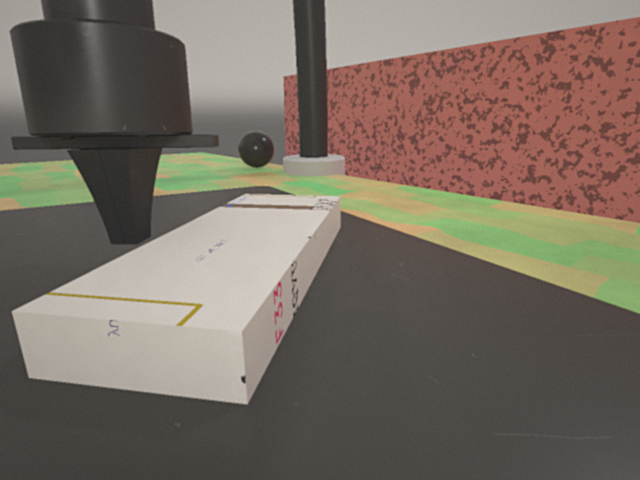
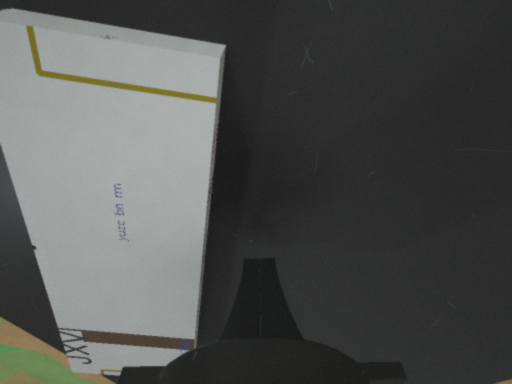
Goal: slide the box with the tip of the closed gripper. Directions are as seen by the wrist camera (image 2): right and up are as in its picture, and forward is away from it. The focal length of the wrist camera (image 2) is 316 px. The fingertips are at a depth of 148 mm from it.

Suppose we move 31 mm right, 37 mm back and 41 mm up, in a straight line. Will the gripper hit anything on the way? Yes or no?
No
